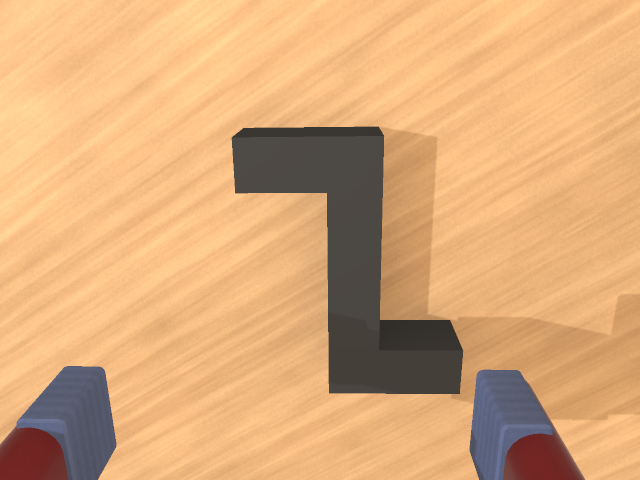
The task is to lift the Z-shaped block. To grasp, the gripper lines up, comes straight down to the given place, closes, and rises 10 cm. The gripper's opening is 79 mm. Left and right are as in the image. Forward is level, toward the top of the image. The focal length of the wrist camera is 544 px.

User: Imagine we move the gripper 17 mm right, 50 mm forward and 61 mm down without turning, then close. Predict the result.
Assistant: It's held firmly, and lifts cleanly.
